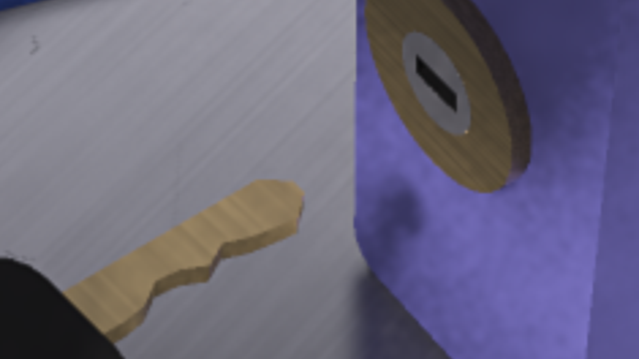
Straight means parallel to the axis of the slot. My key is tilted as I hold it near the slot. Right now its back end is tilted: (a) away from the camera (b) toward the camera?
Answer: b
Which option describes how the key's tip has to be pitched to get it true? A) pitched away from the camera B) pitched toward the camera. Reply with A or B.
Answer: B
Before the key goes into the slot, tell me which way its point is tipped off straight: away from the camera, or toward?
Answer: Away
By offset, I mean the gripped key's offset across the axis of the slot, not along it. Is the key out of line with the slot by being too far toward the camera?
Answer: Yes
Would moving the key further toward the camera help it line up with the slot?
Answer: No
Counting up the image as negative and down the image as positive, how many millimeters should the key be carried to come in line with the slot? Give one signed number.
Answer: -3.5 mm
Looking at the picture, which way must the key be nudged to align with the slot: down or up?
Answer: Up
